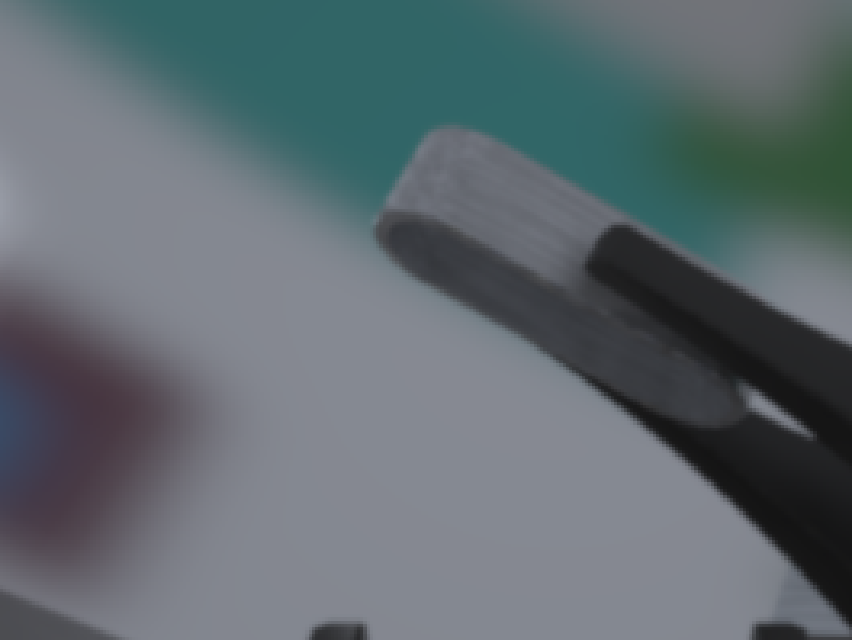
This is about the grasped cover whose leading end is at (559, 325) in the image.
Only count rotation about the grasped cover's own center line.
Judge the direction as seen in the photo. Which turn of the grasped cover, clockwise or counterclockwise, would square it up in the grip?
Clockwise

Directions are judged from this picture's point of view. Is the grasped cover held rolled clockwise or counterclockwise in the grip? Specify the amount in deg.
Counterclockwise, 4°

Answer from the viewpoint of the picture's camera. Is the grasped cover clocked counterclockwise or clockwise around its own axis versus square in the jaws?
Counterclockwise

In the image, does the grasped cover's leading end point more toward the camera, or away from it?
Toward

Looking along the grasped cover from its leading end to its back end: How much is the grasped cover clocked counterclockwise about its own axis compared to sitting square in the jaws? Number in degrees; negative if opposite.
4
